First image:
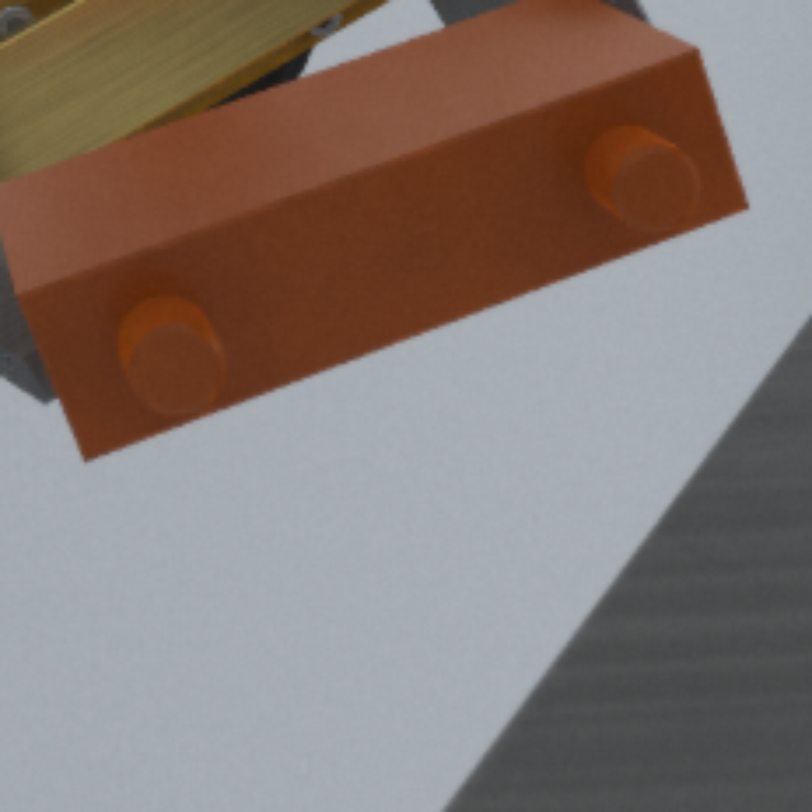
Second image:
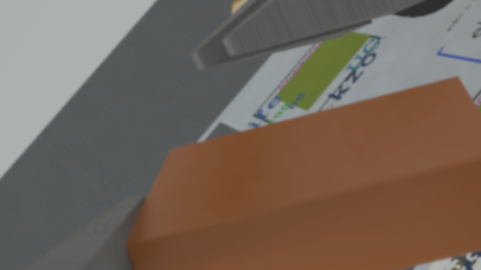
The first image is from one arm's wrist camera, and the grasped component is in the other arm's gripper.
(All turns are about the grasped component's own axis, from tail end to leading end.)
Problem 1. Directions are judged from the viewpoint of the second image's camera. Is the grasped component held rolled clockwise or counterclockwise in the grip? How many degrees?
counterclockwise, 11 degrees
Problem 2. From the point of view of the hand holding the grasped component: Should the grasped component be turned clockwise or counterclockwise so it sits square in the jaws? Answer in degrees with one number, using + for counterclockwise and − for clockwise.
-11
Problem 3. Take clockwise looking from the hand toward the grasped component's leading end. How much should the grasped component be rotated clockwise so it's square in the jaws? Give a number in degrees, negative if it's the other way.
11
